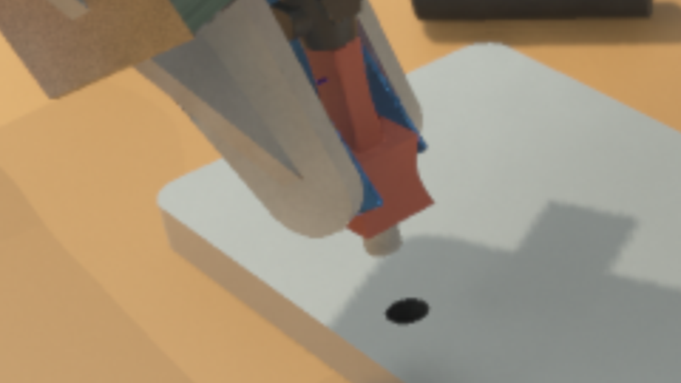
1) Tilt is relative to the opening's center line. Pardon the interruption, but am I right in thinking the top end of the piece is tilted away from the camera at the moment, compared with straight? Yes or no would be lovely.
Yes
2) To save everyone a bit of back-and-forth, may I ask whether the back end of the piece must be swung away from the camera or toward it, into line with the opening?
Toward
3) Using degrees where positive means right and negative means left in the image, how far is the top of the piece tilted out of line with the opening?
-3°
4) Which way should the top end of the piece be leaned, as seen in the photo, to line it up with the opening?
Right
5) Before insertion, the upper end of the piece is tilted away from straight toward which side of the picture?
Left
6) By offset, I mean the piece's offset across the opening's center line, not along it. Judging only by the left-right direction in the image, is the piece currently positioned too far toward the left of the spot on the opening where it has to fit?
Yes
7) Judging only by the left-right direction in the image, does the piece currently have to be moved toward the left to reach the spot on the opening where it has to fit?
No
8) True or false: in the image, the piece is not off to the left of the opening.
False
